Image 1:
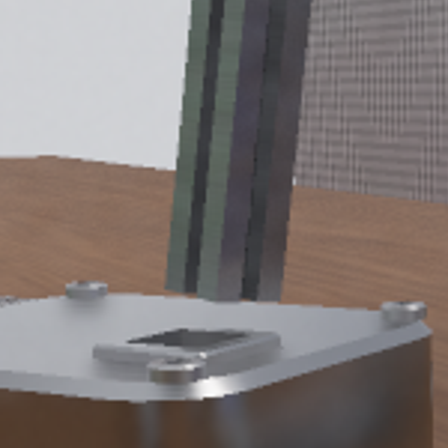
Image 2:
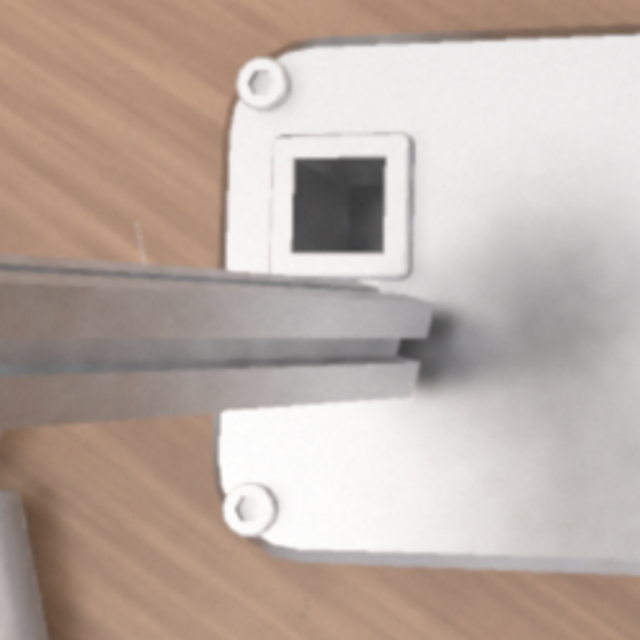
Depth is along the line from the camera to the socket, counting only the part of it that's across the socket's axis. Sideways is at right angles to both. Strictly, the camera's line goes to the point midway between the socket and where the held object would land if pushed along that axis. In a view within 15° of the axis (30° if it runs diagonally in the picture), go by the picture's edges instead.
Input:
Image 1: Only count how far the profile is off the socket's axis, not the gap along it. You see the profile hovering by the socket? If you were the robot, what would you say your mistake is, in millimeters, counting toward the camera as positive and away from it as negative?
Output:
-14.8 mm

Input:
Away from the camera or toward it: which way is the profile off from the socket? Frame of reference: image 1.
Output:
away

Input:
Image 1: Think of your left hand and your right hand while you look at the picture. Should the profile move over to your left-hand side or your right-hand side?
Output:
It should move over to the left-hand side.

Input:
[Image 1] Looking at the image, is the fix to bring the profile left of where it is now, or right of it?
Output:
The fix is to bring it left.

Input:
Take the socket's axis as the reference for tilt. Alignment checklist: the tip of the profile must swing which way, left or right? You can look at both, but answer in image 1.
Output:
right

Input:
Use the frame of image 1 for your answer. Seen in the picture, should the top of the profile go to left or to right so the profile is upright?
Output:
left
